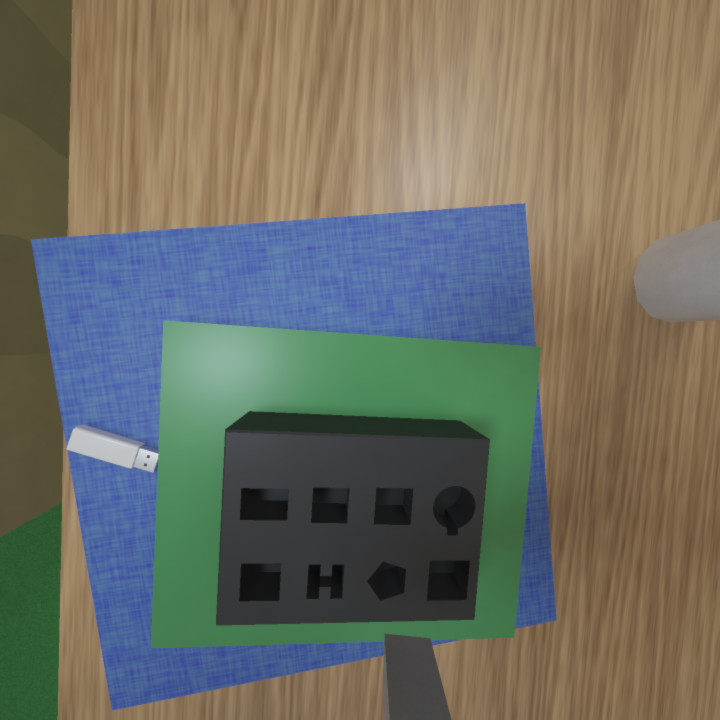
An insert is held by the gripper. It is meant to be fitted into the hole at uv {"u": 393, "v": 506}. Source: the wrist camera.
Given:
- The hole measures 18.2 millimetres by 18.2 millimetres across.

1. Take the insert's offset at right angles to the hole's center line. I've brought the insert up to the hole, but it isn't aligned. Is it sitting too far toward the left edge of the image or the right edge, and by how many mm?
The left edge, 10.9 mm
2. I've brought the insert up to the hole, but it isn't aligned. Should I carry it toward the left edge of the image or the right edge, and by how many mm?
The right edge, 10.9 mm
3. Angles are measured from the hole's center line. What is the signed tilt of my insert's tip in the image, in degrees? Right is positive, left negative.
3°
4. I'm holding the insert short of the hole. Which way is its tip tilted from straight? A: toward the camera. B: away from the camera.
B
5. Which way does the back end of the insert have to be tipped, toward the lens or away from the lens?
Away from the lens
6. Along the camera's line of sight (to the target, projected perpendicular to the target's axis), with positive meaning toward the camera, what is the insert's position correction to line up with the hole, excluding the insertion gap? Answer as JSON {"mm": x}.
{"mm": 29.9}
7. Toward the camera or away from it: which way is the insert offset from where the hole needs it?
Away
